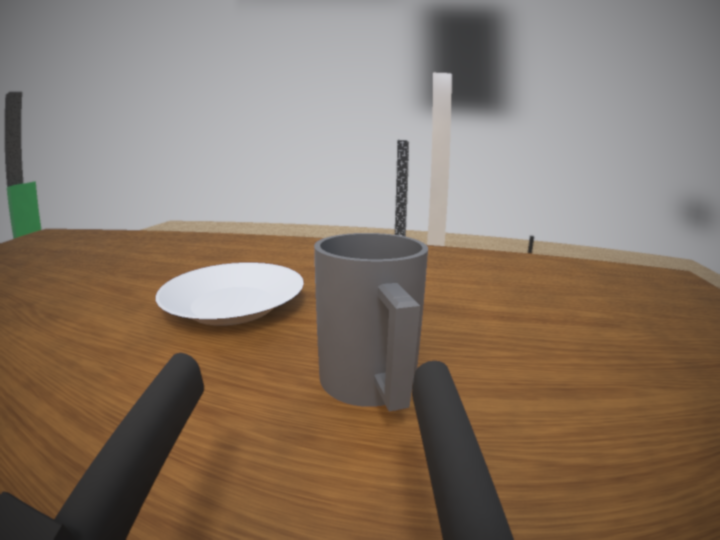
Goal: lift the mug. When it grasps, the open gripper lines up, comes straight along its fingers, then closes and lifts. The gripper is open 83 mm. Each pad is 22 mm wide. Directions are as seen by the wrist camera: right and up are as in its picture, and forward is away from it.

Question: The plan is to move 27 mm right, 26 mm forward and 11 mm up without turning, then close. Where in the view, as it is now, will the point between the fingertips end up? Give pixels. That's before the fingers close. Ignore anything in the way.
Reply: (371, 341)

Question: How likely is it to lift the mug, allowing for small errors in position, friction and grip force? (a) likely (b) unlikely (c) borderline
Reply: b
